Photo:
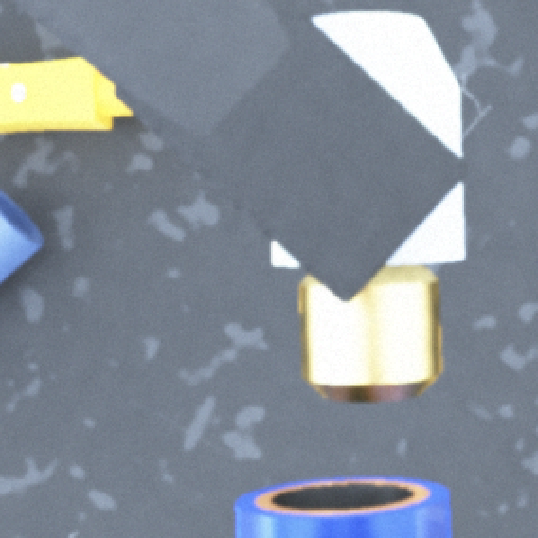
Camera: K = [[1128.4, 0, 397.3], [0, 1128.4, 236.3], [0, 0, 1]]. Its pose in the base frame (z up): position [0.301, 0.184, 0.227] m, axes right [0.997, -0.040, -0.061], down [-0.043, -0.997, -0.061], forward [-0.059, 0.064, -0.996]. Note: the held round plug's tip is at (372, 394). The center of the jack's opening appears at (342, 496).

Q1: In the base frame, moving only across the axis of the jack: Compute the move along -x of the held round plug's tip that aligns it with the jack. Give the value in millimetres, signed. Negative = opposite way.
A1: 3.5

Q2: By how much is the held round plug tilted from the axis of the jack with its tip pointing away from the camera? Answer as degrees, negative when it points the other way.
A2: 4

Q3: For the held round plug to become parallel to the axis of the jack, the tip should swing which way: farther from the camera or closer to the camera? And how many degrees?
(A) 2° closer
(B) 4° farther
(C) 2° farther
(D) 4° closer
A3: D

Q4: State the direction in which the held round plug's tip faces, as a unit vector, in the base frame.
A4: [-0.01, -1.00, -0.08]

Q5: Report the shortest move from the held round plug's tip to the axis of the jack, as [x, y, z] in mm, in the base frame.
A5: [-3.5, 0.0, 0.3]
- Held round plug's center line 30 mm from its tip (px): (363, 107)
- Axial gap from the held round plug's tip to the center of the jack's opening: 10.5 mm
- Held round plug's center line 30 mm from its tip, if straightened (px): (361, 109)
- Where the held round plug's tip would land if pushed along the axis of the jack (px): (376, 494)
